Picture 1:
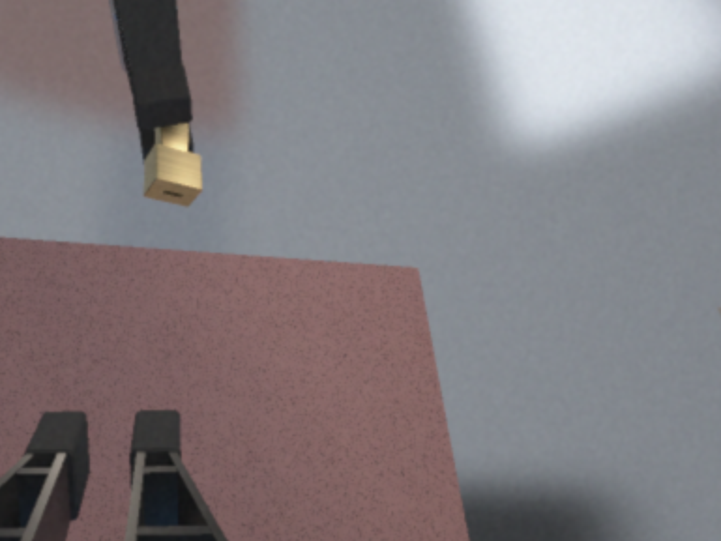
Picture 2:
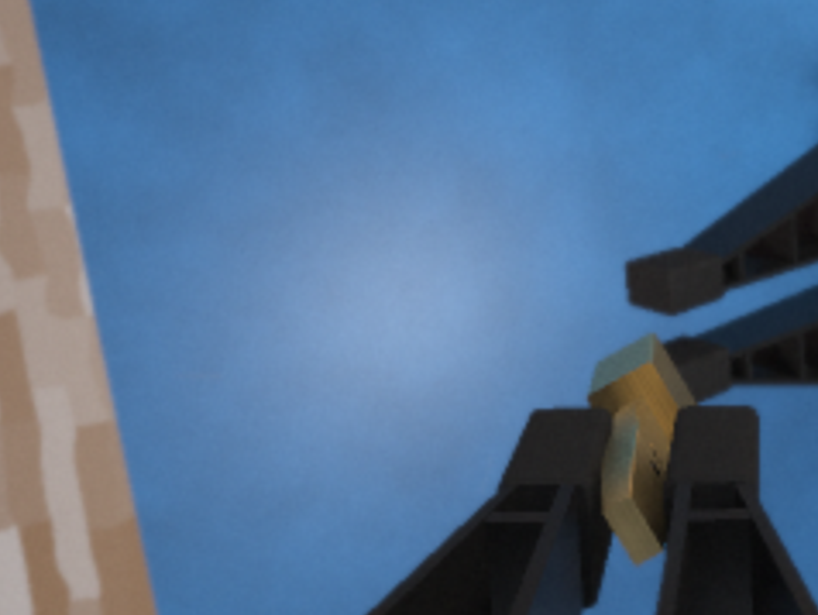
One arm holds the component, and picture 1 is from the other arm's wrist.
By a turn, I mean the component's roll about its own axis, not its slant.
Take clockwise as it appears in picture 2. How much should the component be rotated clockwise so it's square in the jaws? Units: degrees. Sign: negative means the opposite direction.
27
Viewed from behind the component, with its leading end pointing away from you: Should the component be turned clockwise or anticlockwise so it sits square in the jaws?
Clockwise
